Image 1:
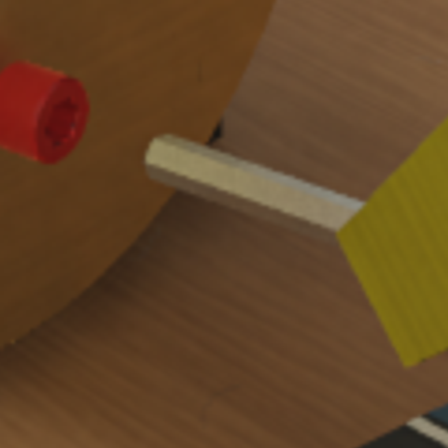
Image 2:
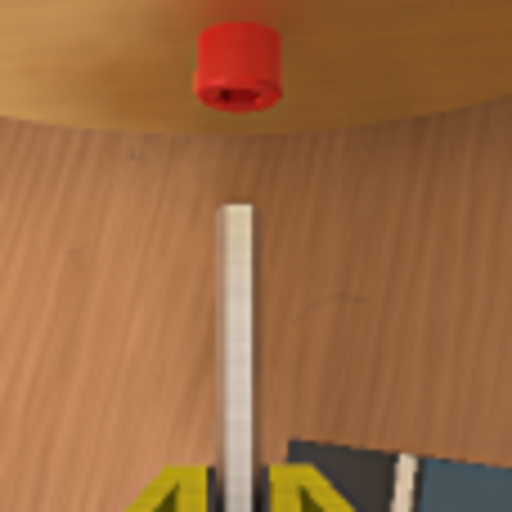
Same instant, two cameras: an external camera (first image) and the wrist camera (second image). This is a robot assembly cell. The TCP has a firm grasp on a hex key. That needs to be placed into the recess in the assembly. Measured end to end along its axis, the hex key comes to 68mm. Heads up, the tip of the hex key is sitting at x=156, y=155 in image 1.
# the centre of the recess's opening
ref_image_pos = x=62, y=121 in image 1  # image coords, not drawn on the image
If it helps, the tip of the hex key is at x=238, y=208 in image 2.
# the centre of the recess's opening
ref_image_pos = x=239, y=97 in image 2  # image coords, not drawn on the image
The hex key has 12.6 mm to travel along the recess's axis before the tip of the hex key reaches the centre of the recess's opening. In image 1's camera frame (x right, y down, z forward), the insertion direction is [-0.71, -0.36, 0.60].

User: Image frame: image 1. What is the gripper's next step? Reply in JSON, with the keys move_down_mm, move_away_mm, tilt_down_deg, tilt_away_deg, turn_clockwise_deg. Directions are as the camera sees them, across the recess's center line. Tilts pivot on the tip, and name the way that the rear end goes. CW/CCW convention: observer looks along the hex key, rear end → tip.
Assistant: {"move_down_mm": 0.0, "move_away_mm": 0.1, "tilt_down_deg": 0, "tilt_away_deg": 0, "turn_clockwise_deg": -9}

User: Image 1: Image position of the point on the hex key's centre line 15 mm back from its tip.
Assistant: x=275, y=197

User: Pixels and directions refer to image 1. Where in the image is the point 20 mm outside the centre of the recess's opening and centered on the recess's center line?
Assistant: x=215, y=176

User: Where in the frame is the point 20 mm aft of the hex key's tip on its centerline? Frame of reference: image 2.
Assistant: x=238, y=397

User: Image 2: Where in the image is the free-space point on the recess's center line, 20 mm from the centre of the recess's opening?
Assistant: x=239, y=276

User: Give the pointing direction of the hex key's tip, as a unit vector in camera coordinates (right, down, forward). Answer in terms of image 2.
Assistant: [0.00, -0.95, 0.31]

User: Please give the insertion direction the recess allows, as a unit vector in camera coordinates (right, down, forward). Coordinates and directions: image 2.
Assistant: [0.00, -0.95, 0.31]

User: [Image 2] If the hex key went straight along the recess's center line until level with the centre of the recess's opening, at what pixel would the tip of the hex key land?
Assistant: x=238, y=97

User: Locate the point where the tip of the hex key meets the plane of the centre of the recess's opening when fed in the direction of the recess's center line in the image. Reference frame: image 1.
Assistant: x=62, y=121

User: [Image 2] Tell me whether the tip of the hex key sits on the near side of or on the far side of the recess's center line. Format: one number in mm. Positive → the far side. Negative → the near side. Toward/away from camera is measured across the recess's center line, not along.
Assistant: 0

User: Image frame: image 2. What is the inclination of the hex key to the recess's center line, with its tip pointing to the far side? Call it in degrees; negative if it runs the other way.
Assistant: 0.0
